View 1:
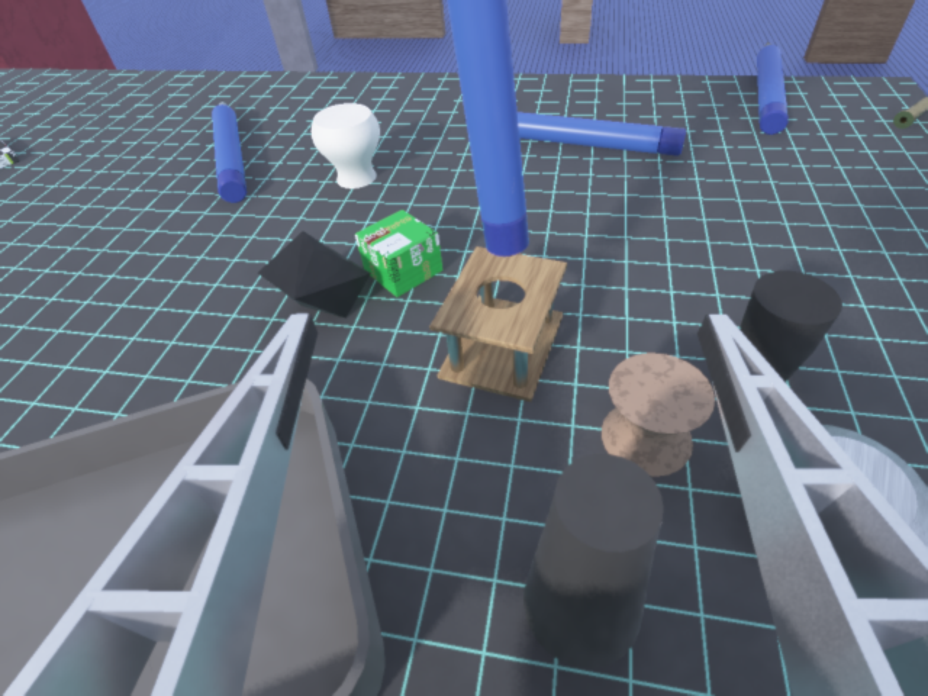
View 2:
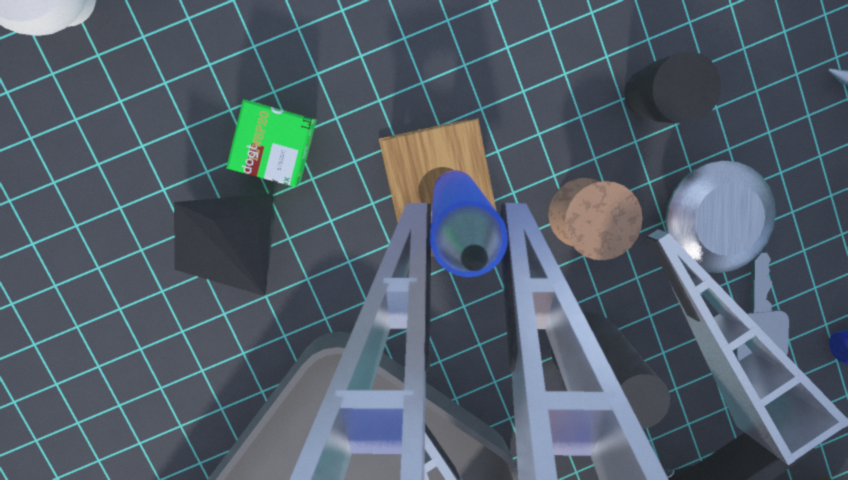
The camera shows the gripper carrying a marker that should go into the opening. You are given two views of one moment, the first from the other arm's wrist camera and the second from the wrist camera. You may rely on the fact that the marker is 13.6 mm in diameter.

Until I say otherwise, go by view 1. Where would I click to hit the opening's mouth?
(501, 291)
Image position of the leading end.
(507, 246)
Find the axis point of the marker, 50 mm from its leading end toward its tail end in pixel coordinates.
(486, 78)
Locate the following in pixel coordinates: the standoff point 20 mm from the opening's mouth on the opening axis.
(499, 243)
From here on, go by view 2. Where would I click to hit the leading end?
(454, 191)
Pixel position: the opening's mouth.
(442, 191)
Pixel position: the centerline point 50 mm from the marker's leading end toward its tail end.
(459, 208)
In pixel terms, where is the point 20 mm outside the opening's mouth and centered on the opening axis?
(449, 197)
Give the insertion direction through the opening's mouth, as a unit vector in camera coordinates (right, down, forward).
[-0.09, -0.17, 0.98]
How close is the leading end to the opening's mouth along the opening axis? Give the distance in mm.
18.4 mm
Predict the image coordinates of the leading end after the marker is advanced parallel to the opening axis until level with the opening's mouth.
(447, 186)
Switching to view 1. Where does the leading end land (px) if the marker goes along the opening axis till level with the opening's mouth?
(508, 290)
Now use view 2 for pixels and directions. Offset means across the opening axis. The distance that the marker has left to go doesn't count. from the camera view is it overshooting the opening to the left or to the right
to the right
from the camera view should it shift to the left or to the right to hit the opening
to the left
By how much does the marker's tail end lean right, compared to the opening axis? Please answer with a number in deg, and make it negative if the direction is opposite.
-6.5
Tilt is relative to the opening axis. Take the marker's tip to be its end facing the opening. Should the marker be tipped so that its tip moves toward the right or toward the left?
Its tip should move toward the left.
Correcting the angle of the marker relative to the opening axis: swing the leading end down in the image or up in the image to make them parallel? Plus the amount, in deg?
up, 0.5°
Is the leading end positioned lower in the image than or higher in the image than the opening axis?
higher
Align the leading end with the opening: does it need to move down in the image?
yes
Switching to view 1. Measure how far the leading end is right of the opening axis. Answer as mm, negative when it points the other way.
2.5
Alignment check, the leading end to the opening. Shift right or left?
left
